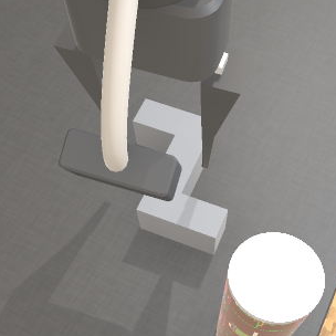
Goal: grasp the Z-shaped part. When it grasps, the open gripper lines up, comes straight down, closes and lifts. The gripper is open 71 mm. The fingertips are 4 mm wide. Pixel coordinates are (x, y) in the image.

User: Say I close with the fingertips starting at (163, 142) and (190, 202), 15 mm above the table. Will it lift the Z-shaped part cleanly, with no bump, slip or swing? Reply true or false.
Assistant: false
